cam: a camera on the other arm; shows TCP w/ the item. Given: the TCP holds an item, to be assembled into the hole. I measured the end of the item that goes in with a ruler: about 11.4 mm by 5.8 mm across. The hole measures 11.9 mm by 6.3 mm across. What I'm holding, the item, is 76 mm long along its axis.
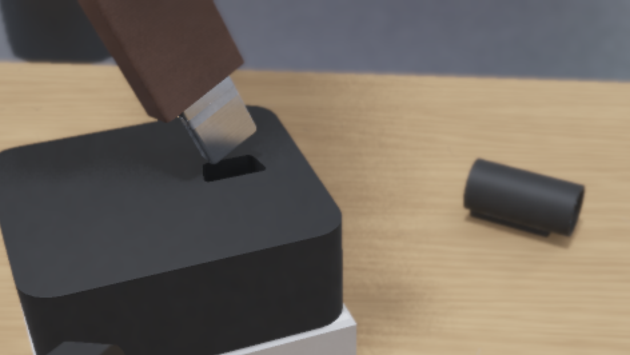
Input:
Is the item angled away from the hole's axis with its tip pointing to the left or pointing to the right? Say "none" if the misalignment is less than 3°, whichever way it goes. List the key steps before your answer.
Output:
Tip at x=228, y=144
20 mm back along its center line: x=175, y=50
If it were straight, that would be at x=218, y=42
The difference has a component of 43.7 px to the left
At about 5.92 px/mm, that's 43.7 / 5.92 = 7.4 mm
Its back end leans asin(7.4 / 20) = 22° that way, so its tip points to the right
=> right
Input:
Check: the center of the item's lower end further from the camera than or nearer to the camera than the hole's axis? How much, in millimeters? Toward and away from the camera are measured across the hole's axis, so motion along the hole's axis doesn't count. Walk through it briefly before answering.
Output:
Tip at x=228, y=144, hole at x=231, y=167
Gap along the axis ≈ 4.0 mm
Pushed straight in, it lands at x=229, y=163
Its miss has a component of 4.6 px further from the camera
Scale that way ≈ 2.92 px/mm
Offset = 4.6 / 2.92 = 1.6 mm
=> further, 1.6 mm
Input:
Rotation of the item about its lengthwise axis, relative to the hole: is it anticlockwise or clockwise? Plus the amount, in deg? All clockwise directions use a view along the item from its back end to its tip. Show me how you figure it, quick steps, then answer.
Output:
Across its tip, its midline runs from x=206, y=161 to x=248, y=127
Matched to the hole, that would run from x=202, y=158 to x=253, y=130
So it's rolled about 20° anticlockwise
=> anticlockwise, 20°
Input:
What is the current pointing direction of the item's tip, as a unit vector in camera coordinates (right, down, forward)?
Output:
[0.34, 0.66, 0.67]
